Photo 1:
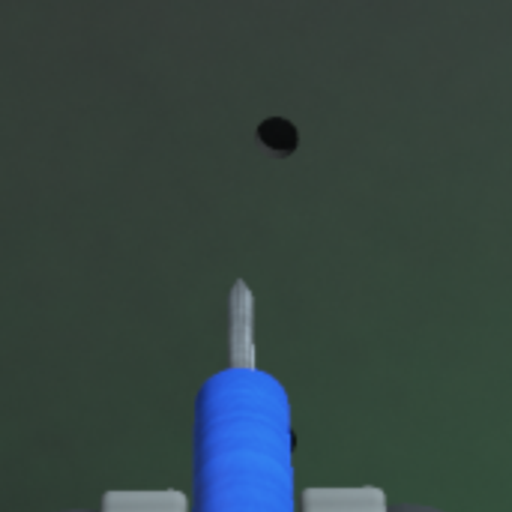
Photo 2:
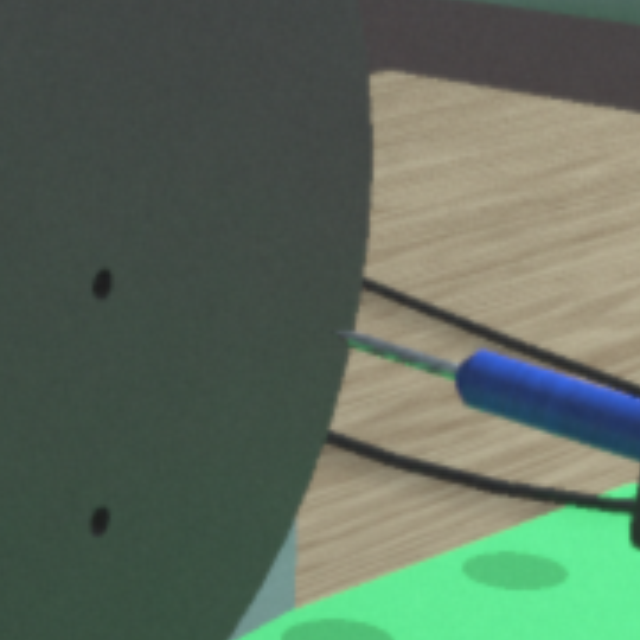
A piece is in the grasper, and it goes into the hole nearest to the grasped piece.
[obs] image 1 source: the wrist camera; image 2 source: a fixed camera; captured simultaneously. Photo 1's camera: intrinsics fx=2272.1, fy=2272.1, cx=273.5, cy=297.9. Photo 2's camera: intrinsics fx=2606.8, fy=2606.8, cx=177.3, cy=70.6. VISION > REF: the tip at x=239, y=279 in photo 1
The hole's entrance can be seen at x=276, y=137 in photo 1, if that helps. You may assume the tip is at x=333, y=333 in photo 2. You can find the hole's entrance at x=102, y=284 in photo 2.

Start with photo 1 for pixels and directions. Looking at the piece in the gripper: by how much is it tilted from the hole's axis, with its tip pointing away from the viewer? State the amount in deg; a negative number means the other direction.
-6

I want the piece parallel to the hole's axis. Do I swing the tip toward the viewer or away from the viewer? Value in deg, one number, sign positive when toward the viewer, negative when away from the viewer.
-6

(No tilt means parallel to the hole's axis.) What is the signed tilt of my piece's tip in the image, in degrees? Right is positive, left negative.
-10°

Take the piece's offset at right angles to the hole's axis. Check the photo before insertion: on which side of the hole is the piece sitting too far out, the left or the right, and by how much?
The right, 1.0 mm

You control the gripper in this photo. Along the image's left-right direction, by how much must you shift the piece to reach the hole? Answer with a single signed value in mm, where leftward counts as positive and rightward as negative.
+1.0 mm

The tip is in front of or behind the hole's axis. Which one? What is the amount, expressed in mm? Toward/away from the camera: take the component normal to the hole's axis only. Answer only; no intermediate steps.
0.2 mm behind

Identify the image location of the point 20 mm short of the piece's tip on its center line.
x=241, y=397

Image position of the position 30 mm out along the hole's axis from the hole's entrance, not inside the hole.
x=243, y=235

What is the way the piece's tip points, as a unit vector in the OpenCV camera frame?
[-0.02, -0.52, 0.86]

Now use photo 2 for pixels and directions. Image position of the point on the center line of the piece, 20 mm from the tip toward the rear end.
x=463, y=374

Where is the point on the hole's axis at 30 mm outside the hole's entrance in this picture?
x=268, y=319

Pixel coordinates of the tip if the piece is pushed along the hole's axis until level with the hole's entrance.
x=106, y=286

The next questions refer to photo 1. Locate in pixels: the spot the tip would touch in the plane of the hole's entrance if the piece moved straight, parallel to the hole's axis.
x=284, y=142

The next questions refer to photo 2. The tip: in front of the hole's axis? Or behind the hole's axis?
behind

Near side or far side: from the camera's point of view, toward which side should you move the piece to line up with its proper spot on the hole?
Near side
